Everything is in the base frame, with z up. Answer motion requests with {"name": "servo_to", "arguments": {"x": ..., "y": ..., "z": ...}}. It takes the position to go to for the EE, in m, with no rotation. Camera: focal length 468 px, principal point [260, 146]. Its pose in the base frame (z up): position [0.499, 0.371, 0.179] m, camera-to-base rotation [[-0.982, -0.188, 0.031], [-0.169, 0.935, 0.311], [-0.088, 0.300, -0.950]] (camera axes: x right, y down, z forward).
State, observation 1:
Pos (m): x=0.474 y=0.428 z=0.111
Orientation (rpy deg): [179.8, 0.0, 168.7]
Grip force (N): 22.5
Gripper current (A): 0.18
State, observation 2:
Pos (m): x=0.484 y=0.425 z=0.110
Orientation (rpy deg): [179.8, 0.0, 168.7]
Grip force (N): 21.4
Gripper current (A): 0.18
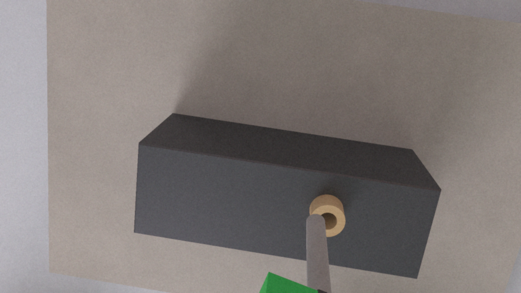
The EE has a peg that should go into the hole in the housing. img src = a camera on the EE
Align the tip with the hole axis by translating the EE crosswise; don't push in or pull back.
{"name": "servo_to", "arguments": {"x": 0.480, "y": 0.428, "z": 0.110}}

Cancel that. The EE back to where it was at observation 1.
{"name": "servo_to", "arguments": {"x": 0.474, "y": 0.428, "z": 0.111}}
